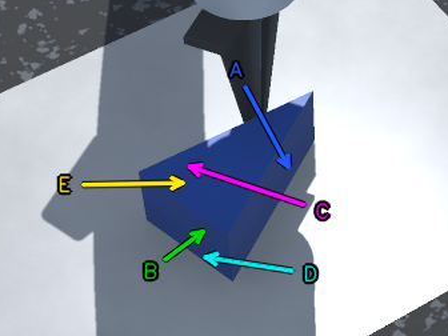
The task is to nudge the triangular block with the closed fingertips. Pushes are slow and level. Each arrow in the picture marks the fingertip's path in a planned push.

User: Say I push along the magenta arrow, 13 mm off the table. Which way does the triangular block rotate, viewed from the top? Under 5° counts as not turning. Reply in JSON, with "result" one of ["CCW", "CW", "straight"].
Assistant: {"result": "CCW"}
